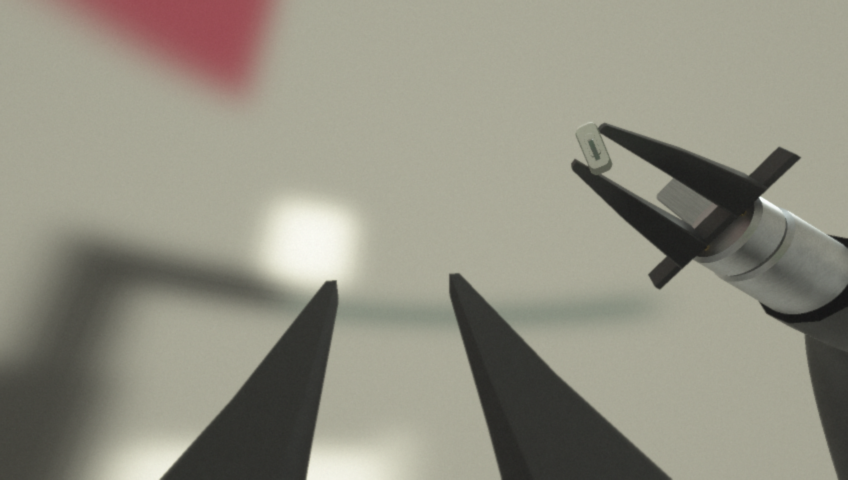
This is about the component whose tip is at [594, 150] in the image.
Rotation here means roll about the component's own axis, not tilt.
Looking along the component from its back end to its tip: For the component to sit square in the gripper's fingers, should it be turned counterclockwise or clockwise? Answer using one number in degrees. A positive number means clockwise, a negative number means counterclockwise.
+31.6
